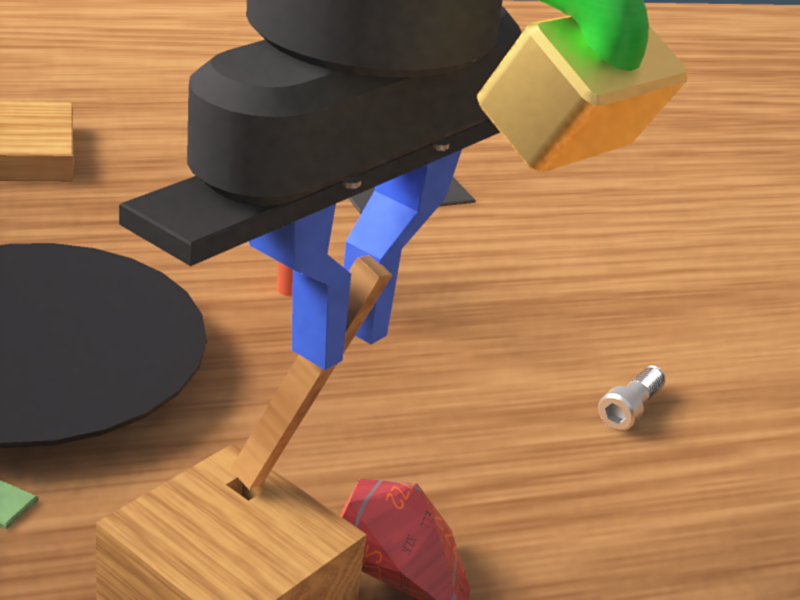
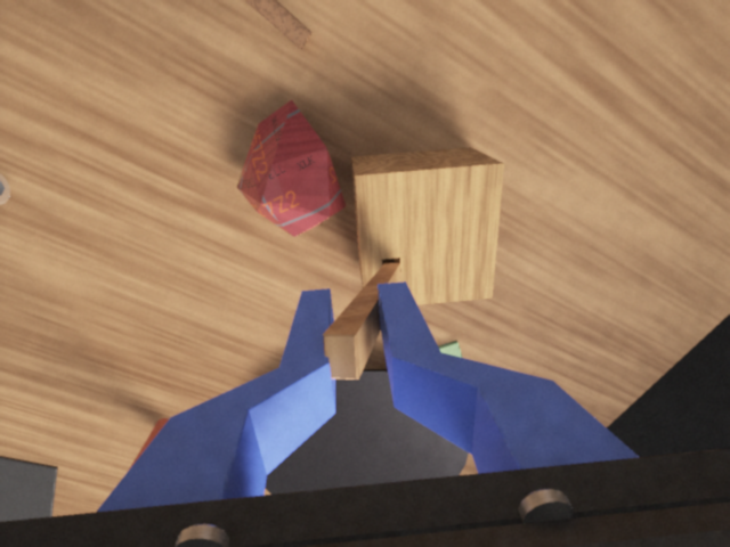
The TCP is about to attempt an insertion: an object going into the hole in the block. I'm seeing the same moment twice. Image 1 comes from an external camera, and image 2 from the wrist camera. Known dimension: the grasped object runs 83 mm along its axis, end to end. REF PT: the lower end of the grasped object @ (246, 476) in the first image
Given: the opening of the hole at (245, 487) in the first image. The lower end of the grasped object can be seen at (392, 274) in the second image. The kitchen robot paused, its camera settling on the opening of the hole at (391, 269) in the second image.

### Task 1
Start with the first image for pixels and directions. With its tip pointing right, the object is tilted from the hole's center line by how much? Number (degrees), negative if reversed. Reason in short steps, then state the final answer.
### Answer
Tip at (246, 476)
50 mm back along its center line: (320, 354)
If it were straight, that would be at (256, 337)
The difference has a component of 65.9 px right
At about 3.65 px/mm, that's 65.9 / 3.65 = 18.1 mm
Its back end leans asin(18.1 / 50) = 21° that way, so its tip points left
Final answer: -21
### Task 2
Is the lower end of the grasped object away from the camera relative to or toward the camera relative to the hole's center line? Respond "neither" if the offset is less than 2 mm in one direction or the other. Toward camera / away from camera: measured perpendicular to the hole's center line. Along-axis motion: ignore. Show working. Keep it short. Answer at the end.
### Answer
The first image: tip at (246, 476), hole at (245, 487)
The second image: tip at (392, 274), hole at (391, 269)
Let g be the gap along the axis, d the offset away from the first image's camera, and s the offset to the right in the first image
s ≈ -0.1 mm
In the first image it looks 3.0 mm out along the axis: 0.75 g + 0.66 d = 3.0
In the second image it looks 0.0 mm across the axis (right is positive): -0.86 d - 0.51 s = 0.0
Solving: g = 3.9 mm, d = 0.1 mm
Final answer: neither
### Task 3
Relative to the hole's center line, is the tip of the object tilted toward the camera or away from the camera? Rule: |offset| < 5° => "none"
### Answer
none
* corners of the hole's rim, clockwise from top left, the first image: (225, 484), (243, 473), (266, 489), (248, 500)
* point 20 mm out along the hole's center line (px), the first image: (249, 434)
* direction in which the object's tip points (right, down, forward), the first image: [-0.47, 0.74, 0.48]
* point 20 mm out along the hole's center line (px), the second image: (398, 294)
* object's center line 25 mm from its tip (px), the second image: (383, 288)
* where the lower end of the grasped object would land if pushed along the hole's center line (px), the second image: (391, 270)
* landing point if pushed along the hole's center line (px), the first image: (245, 486)
